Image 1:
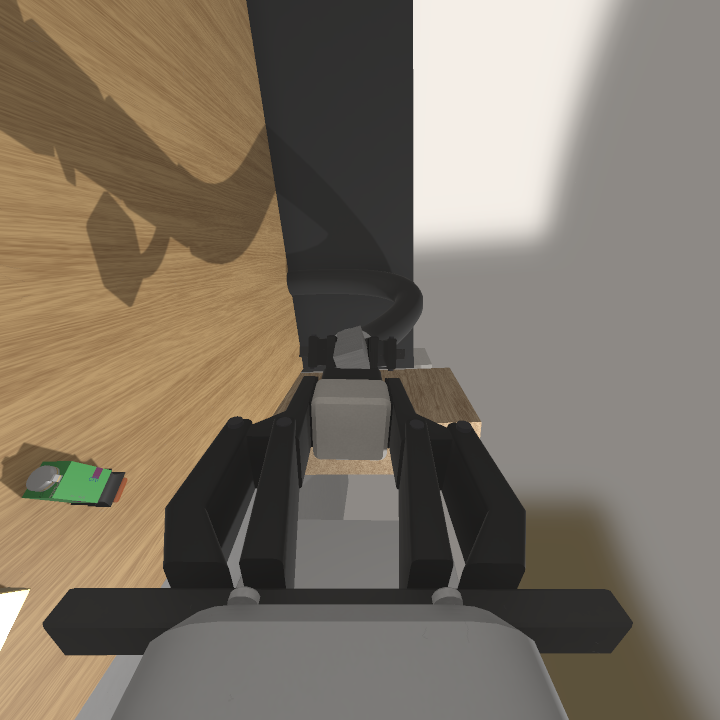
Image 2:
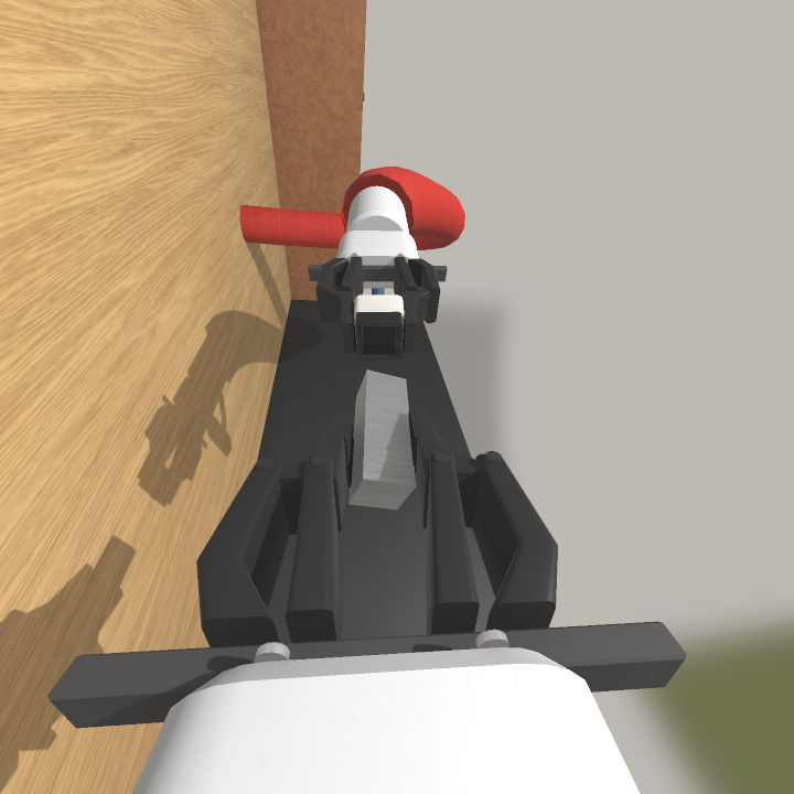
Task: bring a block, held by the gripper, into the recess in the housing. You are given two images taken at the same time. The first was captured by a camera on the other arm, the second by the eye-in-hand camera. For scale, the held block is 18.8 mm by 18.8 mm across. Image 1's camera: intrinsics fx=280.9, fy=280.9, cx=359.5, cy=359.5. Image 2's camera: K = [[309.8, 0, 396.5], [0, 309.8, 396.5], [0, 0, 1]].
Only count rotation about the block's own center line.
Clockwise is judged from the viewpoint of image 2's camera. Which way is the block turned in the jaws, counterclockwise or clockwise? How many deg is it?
Clockwise, 19°
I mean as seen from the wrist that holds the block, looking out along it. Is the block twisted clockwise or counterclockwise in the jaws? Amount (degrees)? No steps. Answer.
Clockwise, 19°
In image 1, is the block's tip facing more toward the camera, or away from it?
Toward
